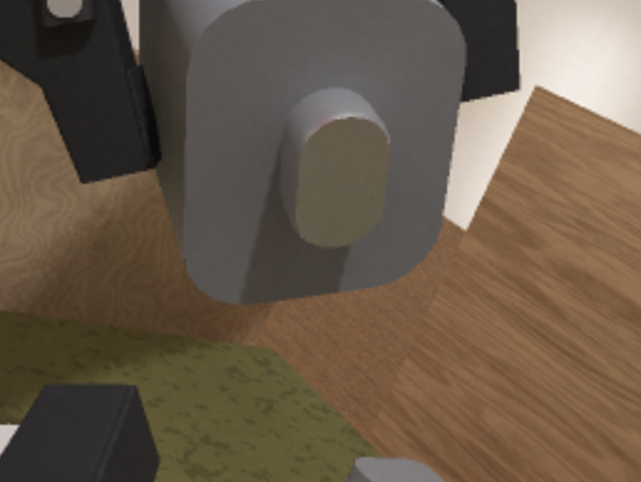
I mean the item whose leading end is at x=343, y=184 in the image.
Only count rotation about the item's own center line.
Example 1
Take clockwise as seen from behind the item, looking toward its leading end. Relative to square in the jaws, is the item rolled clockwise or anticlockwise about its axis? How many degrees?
Anticlockwise, 15 deg
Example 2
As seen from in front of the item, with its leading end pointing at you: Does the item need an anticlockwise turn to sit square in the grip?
Yes
